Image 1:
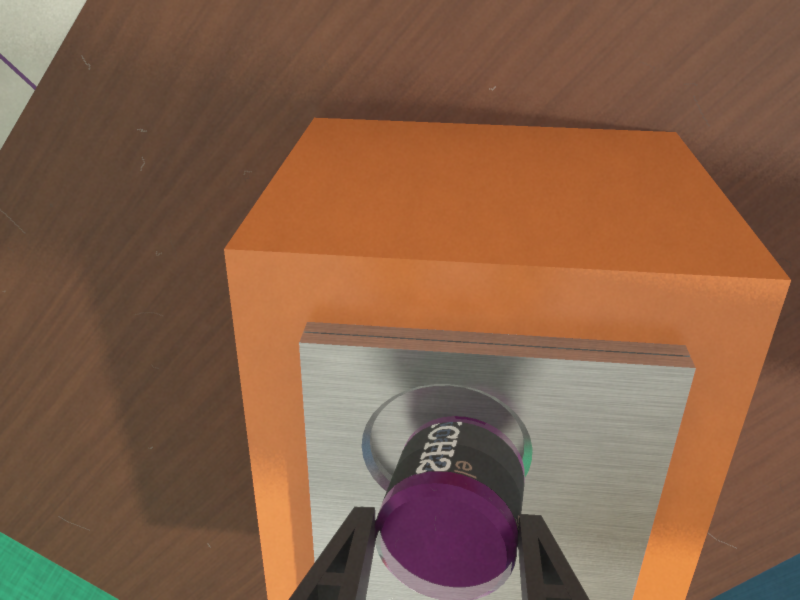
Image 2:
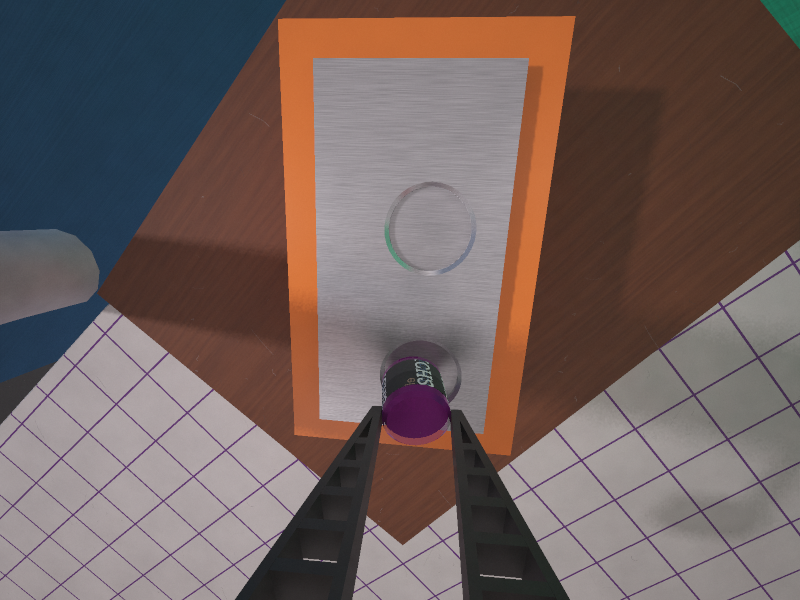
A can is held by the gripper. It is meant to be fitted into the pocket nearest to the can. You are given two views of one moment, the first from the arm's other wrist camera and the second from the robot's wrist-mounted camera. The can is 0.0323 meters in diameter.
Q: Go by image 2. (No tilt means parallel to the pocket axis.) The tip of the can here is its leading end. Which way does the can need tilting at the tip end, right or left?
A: Right

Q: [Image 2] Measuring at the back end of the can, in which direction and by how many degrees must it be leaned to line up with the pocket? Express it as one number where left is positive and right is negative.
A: +7°

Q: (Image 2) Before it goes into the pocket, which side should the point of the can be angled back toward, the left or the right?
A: It should be angled back toward the right.

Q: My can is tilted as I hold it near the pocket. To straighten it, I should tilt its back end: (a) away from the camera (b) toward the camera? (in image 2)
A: b

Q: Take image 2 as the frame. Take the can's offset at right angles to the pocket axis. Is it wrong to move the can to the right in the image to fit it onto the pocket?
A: No

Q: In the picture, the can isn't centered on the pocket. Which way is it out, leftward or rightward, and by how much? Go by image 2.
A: Leftward, 4.6 mm

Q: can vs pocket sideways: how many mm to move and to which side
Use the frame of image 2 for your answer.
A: 4.6 mm, right
